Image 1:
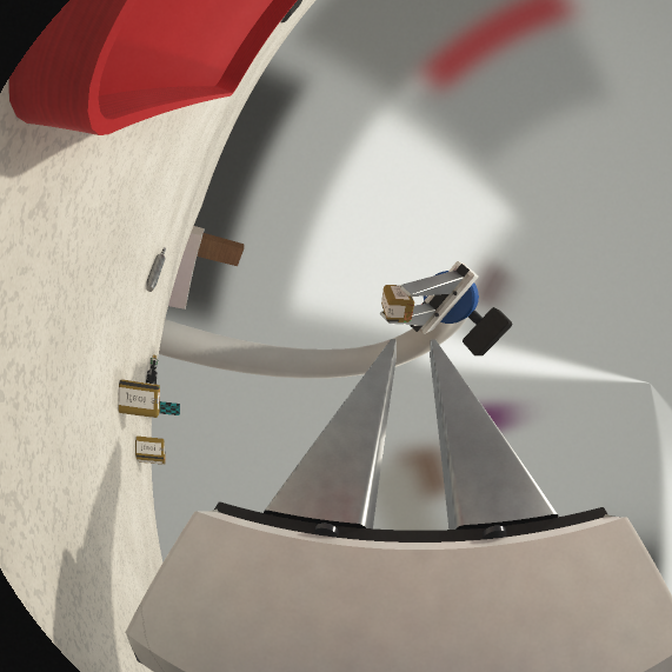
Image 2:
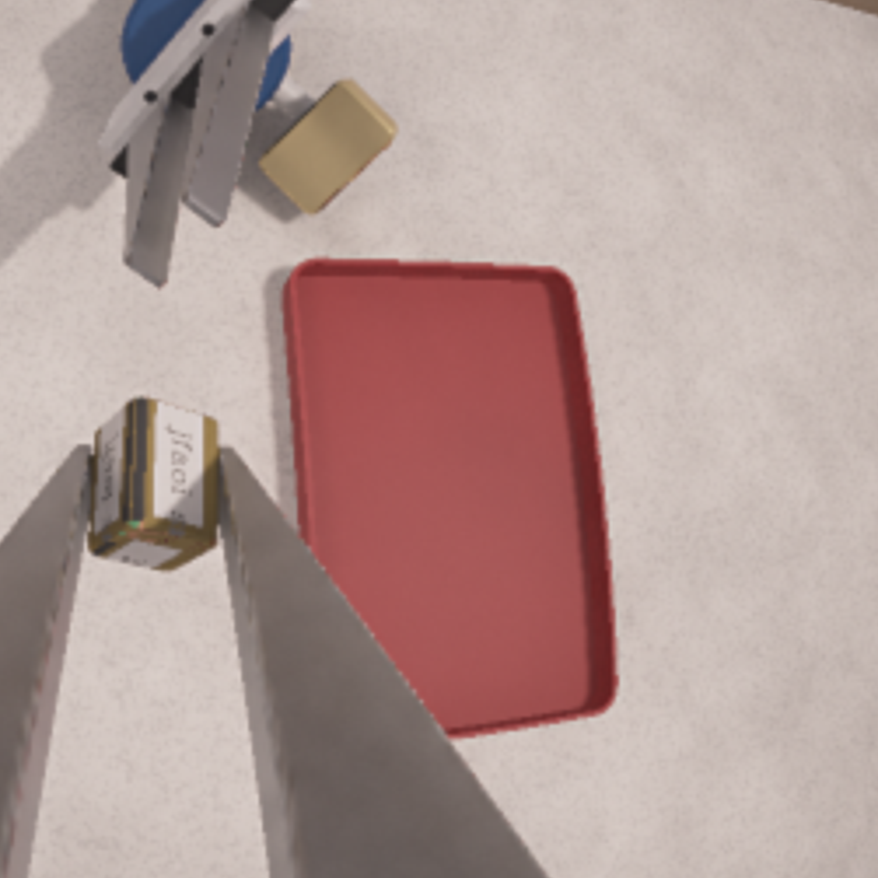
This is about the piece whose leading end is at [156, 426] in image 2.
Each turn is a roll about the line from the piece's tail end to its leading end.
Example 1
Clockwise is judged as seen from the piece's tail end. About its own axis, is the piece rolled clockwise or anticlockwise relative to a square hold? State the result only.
Clockwise

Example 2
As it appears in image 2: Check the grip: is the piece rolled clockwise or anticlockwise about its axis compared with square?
Clockwise

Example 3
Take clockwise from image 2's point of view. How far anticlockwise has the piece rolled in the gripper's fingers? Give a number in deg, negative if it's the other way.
-29
